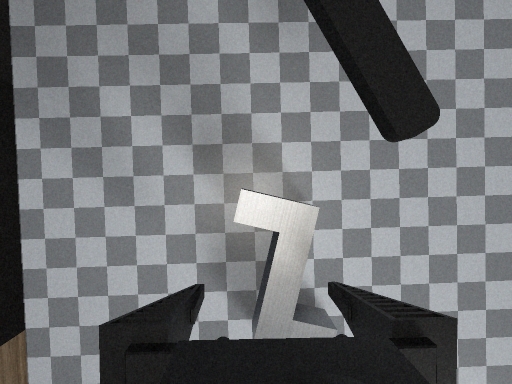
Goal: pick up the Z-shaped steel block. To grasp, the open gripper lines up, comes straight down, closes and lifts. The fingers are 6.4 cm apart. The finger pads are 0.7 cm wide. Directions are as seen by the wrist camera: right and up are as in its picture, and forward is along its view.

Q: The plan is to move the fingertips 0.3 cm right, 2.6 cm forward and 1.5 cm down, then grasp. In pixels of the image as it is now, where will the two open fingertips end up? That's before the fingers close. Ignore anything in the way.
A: (217, 302) and (323, 300)

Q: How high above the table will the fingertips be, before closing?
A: 0.7 cm

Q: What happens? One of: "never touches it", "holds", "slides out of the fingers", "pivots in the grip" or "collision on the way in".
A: holds

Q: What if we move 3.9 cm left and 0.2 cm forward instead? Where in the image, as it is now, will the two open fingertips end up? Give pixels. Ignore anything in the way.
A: (130, 289) and (253, 287)

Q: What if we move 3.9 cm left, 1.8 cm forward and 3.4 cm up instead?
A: (142, 221) and (254, 220)

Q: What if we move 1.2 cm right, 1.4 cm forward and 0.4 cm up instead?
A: (229, 275) and (342, 274)
